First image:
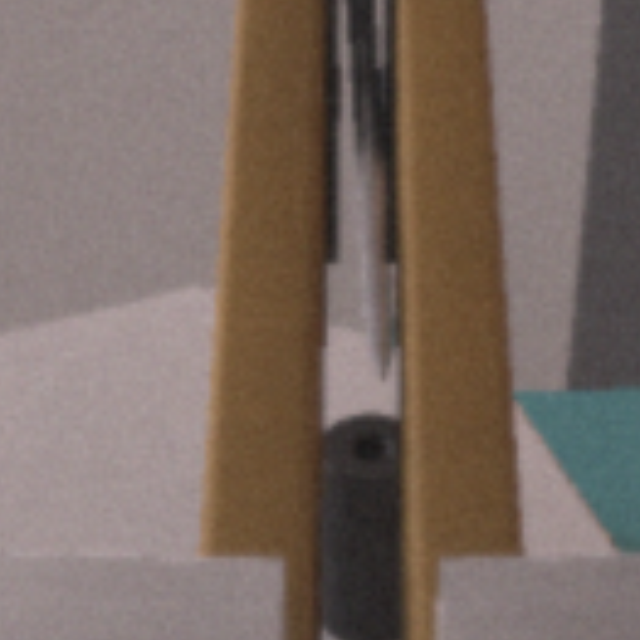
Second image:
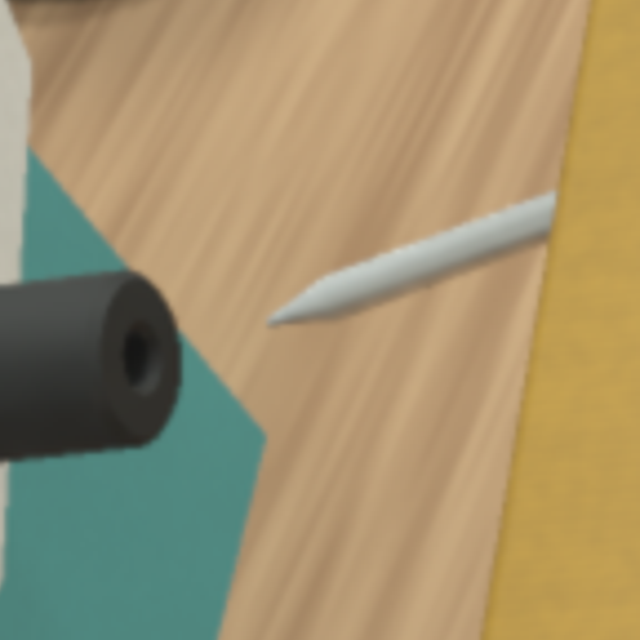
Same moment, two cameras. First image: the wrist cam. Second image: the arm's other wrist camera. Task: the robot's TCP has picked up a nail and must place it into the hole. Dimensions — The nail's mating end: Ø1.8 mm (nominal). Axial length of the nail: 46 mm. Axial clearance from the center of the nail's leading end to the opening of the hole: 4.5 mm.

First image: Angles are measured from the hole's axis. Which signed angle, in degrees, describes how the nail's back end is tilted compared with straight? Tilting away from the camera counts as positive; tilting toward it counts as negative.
+14°
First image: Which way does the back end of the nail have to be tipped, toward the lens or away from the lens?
Toward the lens
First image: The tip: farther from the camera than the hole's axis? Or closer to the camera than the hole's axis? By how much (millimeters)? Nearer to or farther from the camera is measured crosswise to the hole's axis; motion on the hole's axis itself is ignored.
1.5 mm farther
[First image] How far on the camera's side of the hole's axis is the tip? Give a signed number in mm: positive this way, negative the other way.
-1.5
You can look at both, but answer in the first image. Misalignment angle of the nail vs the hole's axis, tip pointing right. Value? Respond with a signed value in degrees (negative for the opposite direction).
+3
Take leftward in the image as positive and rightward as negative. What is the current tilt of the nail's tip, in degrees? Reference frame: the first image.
-3°
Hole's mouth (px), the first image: (370, 446)
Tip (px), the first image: (383, 380)
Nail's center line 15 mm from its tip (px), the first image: (371, 173)
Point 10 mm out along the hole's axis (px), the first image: (371, 335)
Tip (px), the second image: (267, 323)
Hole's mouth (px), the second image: (142, 357)
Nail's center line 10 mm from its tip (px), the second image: (505, 234)
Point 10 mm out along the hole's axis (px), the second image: (383, 329)
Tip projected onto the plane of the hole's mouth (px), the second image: (161, 335)
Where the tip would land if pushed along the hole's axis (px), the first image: (383, 429)
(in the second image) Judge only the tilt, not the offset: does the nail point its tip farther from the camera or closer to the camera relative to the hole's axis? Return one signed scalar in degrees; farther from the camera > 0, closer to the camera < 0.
-6
